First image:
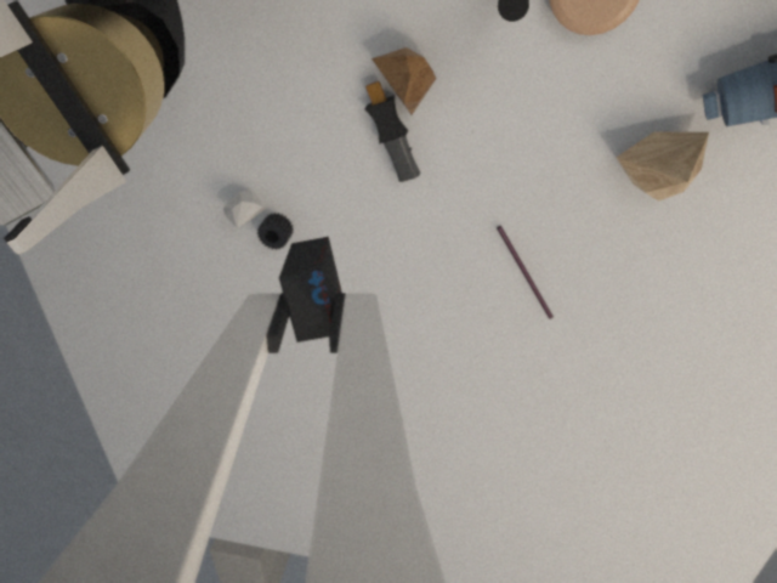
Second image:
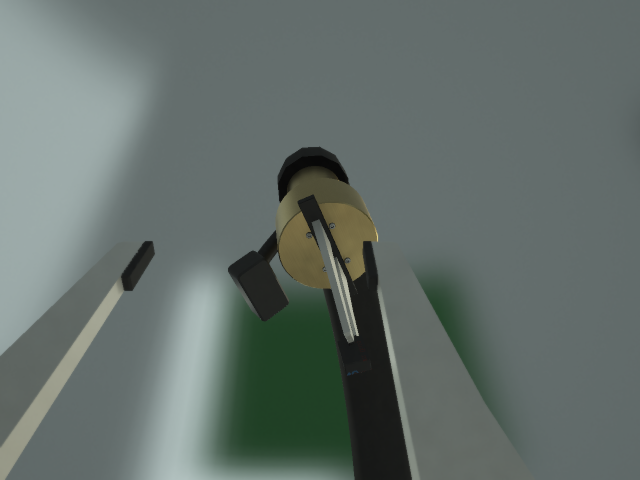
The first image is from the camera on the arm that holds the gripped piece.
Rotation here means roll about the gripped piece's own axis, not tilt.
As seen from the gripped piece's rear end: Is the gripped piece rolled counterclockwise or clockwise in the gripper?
Counterclockwise
